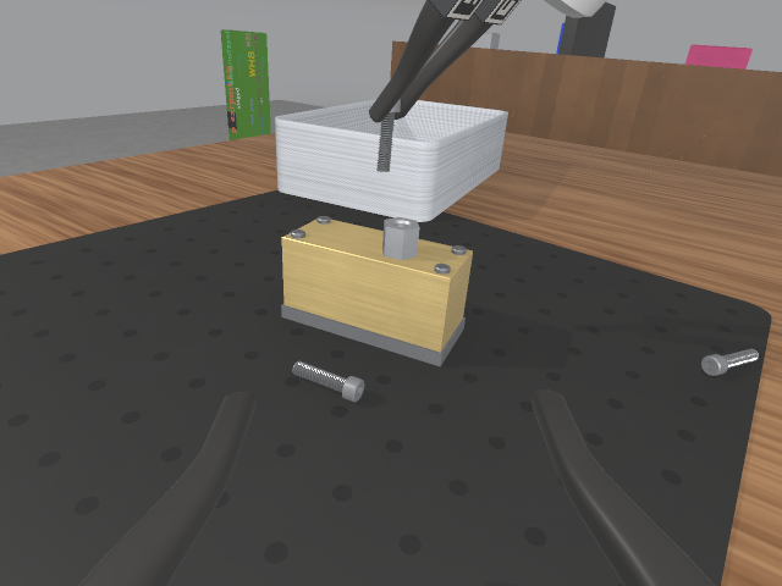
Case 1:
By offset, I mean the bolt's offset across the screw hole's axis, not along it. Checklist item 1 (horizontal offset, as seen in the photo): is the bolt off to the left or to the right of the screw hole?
Left
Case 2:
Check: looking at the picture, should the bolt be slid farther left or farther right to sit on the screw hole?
Farther right
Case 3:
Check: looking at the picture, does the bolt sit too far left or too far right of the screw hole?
Too far left
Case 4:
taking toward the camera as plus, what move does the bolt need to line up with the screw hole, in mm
+6.9 mm
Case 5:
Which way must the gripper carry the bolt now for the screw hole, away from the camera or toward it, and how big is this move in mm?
Toward the camera, 6.9 mm.
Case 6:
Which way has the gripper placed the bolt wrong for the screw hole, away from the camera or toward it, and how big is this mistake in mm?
Away from the camera, 6.9 mm.
